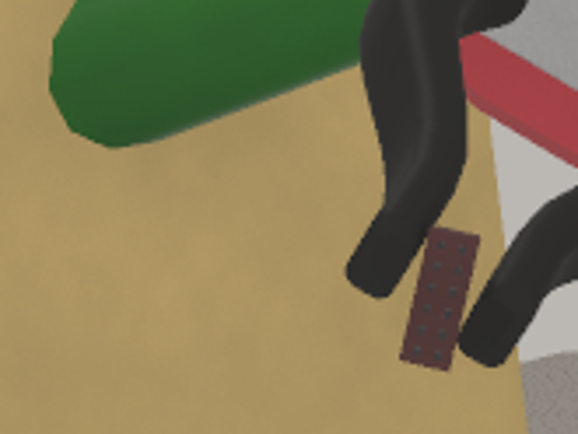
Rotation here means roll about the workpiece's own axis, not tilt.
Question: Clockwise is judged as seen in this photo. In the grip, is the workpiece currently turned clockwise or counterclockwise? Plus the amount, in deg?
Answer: counterclockwise, 18°
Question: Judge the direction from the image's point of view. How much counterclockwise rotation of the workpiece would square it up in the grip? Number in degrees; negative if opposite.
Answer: -18
